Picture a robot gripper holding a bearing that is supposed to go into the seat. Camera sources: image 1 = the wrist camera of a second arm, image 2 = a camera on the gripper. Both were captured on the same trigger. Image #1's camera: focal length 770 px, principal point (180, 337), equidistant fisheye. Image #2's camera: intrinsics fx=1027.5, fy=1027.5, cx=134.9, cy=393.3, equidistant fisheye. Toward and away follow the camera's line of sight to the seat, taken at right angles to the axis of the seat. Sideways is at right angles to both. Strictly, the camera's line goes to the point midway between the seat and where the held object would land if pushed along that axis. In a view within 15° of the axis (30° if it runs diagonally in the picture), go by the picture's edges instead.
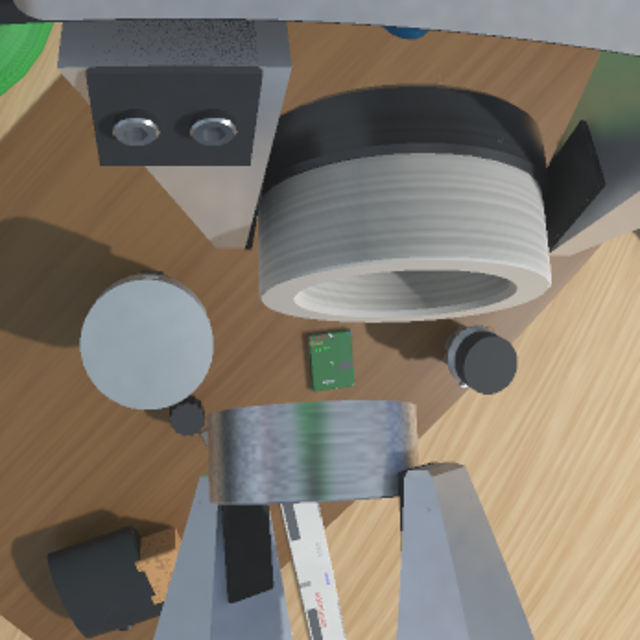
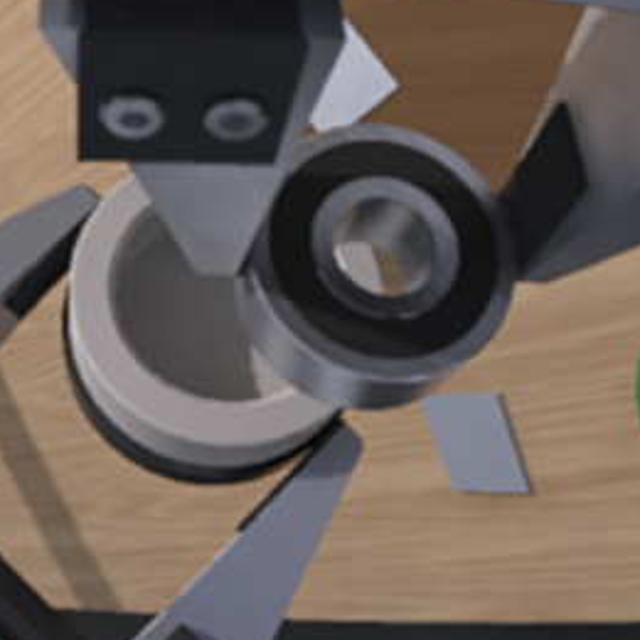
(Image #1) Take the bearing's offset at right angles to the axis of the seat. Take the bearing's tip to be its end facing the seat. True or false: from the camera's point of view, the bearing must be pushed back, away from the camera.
False

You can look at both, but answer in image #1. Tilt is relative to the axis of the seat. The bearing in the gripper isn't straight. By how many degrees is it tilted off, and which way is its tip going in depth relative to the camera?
2°, tip away from the camera

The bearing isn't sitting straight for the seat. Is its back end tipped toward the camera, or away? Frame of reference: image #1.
Toward

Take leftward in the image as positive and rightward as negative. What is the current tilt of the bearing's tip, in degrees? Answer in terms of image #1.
2°

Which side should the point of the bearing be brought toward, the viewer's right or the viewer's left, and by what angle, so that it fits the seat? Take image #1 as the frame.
The viewer's right, 2°

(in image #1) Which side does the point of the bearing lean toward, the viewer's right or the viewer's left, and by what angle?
The viewer's left, 2°

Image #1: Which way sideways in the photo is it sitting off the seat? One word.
left

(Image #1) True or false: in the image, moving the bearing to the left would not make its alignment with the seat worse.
False
